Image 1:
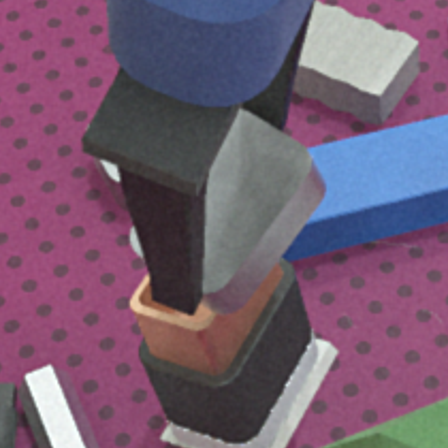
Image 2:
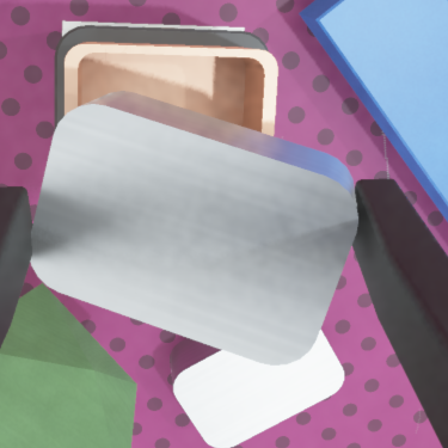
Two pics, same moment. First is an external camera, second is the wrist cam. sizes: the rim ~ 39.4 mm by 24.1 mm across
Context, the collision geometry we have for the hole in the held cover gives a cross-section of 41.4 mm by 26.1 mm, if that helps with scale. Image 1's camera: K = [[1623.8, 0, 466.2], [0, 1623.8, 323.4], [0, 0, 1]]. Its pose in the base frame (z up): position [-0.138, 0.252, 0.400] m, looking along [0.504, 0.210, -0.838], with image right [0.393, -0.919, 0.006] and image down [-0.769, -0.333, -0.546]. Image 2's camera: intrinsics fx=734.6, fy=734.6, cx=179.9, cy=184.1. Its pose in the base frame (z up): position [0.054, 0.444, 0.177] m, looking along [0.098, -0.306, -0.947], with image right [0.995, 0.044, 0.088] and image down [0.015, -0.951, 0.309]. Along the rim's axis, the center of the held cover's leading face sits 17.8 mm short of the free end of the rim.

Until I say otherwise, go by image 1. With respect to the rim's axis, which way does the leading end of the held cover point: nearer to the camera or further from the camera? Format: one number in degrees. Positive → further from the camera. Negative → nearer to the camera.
14.1
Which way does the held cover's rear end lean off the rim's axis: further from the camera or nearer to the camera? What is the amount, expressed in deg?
nearer, 14.1 deg
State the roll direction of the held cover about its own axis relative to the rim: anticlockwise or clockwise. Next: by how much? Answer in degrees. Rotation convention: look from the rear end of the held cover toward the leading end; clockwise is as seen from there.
clockwise, 13.9 deg
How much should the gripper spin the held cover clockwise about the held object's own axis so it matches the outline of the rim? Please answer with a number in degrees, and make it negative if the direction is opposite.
-13.9
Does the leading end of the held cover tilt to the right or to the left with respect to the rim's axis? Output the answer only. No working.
right
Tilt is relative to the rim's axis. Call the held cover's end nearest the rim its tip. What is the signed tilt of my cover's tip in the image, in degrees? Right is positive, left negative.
9.0°
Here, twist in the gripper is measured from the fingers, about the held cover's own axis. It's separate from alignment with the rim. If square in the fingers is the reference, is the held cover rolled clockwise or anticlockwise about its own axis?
clockwise
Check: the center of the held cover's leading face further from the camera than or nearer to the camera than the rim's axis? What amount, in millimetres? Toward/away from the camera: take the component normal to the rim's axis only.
nearer, 6.3 mm
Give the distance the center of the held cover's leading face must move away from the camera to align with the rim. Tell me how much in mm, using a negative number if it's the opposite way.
6.3
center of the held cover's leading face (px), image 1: (239,223)
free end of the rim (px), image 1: (200,264)
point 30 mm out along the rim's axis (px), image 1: (173,192)
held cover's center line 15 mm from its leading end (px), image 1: (221,201)
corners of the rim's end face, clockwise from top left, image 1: (196,199), (272,221), (204,333), (125,308)
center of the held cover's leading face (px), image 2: (202,207)
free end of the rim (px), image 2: (171,112)
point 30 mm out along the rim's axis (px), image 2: (187,135)
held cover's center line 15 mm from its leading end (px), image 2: (186,235)
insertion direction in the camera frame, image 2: [-0.09, -0.21, 0.97]
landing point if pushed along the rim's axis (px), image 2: (191,185)
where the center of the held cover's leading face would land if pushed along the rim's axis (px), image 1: (252,265)
